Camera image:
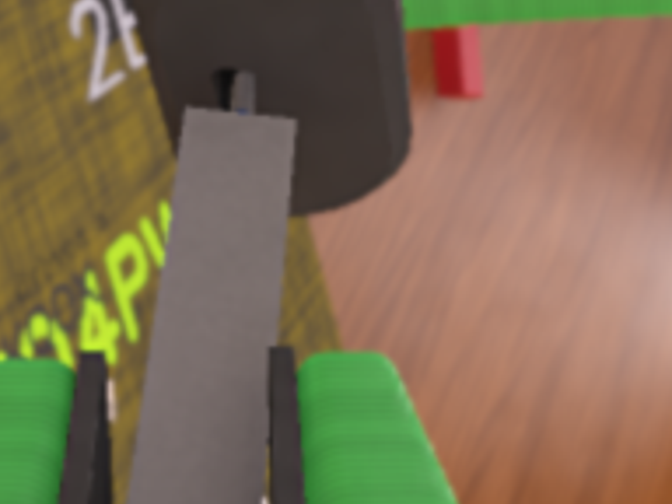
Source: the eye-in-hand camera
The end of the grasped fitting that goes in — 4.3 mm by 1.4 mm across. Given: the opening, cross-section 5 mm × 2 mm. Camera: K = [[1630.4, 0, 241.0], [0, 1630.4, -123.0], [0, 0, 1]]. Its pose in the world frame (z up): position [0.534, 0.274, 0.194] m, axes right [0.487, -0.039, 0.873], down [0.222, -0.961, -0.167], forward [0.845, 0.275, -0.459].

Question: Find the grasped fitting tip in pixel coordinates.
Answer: [244, 92]
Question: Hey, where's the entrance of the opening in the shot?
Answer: [230, 92]
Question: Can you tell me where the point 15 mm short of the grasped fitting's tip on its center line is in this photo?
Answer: [220, 298]
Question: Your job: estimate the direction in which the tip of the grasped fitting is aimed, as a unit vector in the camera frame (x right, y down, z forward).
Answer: [0.09, -0.69, 0.72]
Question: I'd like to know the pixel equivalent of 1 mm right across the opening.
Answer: 15.5
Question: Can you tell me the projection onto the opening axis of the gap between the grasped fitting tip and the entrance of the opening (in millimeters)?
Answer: 0.6
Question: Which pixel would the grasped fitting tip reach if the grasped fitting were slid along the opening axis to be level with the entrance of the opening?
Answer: [244, 84]
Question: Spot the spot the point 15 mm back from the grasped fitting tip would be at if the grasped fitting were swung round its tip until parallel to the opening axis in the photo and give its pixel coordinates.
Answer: [240, 295]
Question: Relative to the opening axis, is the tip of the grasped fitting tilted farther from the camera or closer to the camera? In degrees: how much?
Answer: 1.4° closer
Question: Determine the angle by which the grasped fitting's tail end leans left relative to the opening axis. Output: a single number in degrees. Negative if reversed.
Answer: 4.4
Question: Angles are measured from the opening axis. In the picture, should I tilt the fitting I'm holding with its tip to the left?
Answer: Yes
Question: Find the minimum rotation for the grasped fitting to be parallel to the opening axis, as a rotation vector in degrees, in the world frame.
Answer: [-4, 2, 1]
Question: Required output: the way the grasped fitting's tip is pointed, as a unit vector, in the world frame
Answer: [0.50, 0.86, -0.13]
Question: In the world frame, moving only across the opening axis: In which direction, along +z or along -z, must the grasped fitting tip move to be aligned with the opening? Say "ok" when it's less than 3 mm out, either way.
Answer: ok
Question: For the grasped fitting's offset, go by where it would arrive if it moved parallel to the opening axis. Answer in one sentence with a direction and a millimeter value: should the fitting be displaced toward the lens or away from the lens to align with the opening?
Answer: It should be displaced 0.9 mm away from the lens.
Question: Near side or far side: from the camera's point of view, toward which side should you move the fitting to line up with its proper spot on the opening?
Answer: Far side
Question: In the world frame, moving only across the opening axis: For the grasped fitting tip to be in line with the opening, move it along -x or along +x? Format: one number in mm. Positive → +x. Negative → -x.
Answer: 0.2
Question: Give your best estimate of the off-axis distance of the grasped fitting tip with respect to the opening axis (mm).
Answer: 1.2
